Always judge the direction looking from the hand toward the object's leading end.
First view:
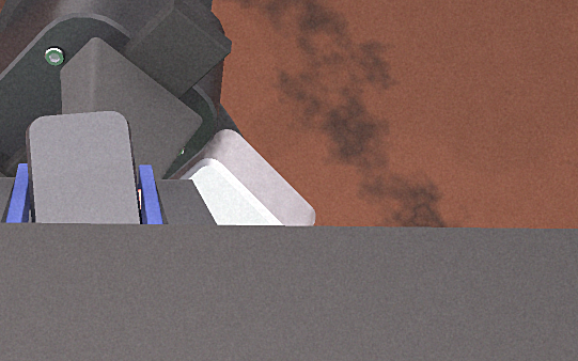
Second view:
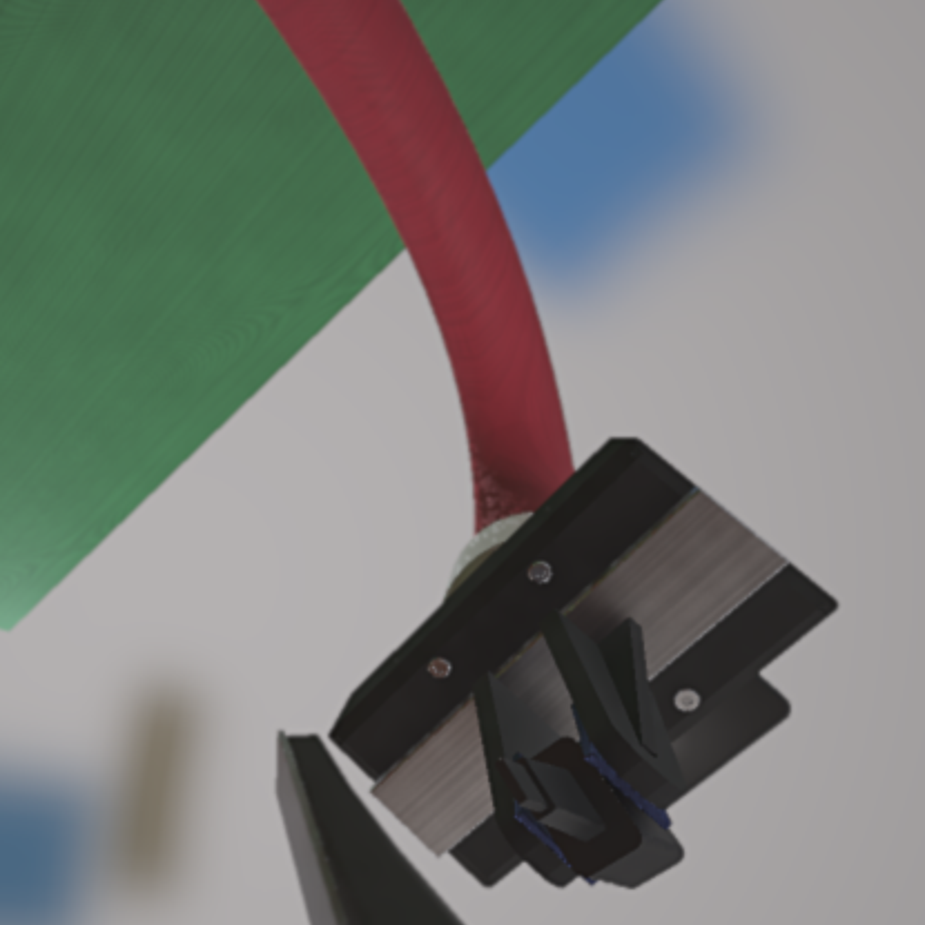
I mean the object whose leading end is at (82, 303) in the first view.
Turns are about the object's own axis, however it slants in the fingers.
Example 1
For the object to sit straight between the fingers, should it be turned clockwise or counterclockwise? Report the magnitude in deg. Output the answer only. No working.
clockwise, 5.9 degrees
